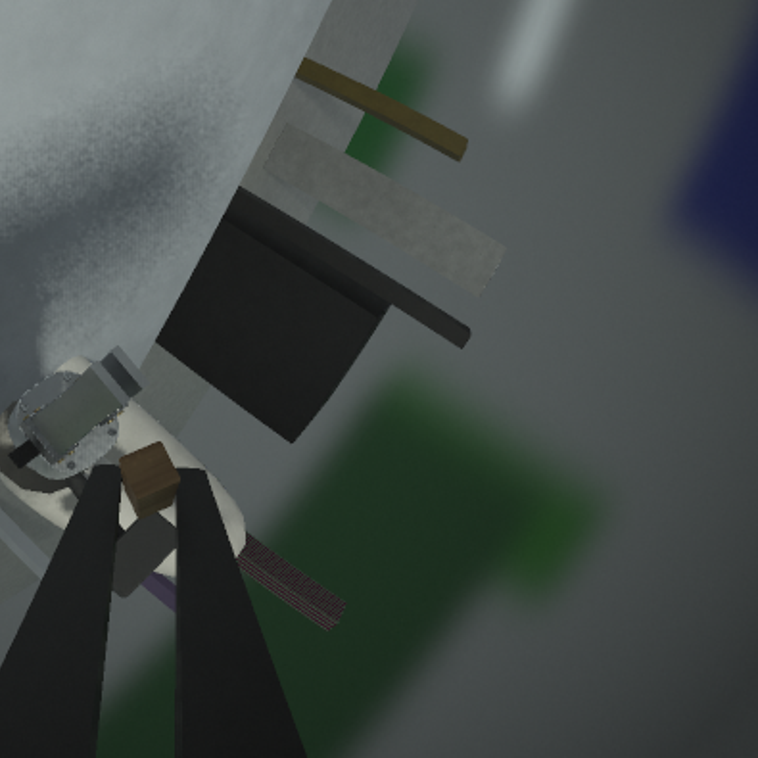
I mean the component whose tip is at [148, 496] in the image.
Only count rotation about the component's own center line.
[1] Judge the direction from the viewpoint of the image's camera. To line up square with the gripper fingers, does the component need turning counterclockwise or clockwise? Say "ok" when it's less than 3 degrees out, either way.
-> Clockwise
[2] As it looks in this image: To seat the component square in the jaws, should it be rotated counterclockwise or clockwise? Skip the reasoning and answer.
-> Clockwise
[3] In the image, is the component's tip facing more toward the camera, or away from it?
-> Away
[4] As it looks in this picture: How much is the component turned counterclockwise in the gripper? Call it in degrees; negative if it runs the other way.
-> 27
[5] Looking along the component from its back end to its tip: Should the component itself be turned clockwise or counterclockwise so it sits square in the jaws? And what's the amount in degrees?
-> 27 degrees clockwise
